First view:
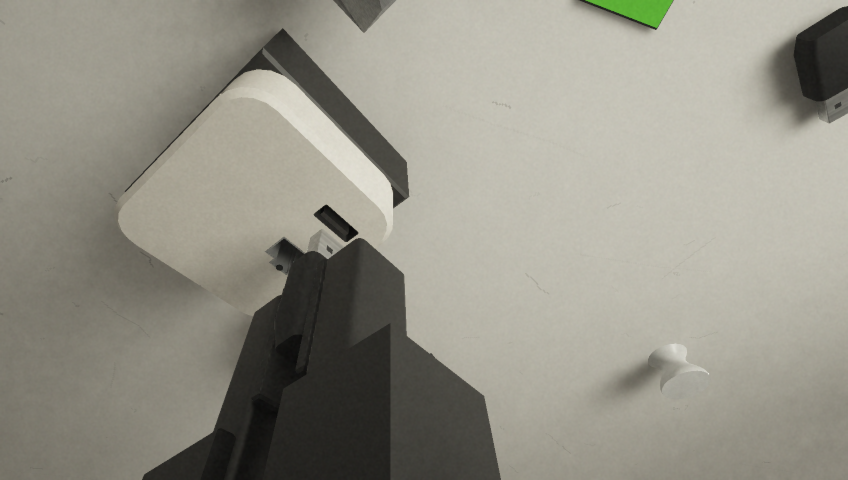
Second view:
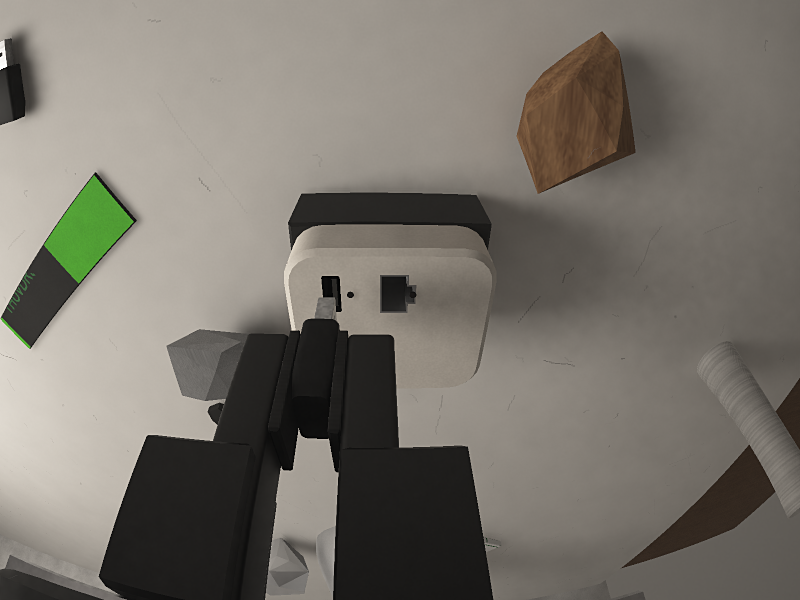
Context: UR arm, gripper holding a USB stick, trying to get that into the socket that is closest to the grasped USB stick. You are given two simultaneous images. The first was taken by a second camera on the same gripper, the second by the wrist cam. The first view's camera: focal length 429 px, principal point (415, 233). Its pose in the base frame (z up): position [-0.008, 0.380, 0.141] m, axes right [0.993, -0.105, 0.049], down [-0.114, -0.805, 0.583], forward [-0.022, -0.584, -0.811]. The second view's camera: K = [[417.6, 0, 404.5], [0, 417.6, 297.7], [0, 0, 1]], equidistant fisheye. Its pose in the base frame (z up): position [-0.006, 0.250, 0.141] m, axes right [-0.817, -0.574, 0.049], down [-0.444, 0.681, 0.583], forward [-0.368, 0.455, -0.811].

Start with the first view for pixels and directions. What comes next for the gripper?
It's lined up and straight, so push it straight in.
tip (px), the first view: (333, 246)
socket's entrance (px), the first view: (336, 224)
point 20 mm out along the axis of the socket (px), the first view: (328, 271)
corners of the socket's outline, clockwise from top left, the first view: (312, 214), (326, 203), (359, 233), (346, 243)
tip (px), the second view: (328, 315)
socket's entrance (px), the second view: (331, 294)
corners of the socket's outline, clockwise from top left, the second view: (320, 275), (339, 275), (341, 312), (324, 312)
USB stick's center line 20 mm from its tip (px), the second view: (320, 367)
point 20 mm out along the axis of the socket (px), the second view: (324, 340)
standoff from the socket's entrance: 10.0 mm
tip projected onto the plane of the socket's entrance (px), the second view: (331, 293)
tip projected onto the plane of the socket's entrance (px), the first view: (337, 224)
